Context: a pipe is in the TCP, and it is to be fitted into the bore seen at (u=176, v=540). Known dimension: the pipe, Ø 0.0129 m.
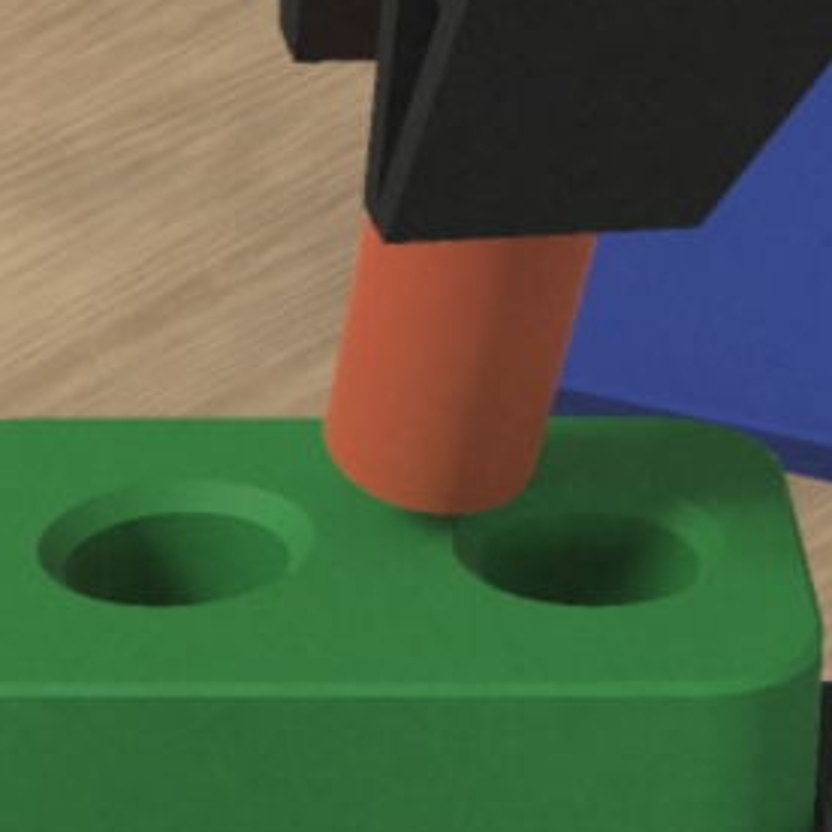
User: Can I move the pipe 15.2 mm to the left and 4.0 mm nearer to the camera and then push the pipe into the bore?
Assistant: Not yet. Tilt the pipe's rear end 9.6° to the left and 16.6° further from the camera, pivoting on its leading end. Then make that move, and push it straight in.

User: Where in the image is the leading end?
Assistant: [430, 439]

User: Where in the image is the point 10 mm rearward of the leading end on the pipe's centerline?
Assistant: [460, 310]

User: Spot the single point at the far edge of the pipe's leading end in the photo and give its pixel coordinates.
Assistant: [429, 371]

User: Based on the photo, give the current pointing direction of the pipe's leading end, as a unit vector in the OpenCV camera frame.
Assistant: [-0.20, 0.78, 0.60]

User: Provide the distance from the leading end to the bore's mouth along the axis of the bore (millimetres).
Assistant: 4.0

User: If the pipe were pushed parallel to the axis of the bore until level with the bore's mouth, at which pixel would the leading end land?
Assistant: [431, 499]

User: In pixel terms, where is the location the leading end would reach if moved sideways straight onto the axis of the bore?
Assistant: [173, 479]

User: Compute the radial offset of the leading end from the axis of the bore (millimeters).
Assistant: 15.7
